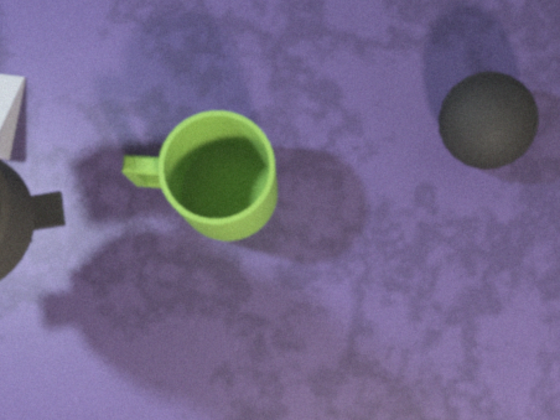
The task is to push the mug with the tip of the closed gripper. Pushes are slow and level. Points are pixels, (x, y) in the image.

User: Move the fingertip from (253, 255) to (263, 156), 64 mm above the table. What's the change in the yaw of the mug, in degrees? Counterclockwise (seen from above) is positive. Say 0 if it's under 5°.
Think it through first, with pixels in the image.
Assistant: In the image, it goes mostly up.
The center of mass is at (215, 181). Projected to the push's height, it's at (210, 171).
The push's line passes right of the center of mass.
Pushing up, right of the center of mass, turns it counterclockwise.
Answer: 38
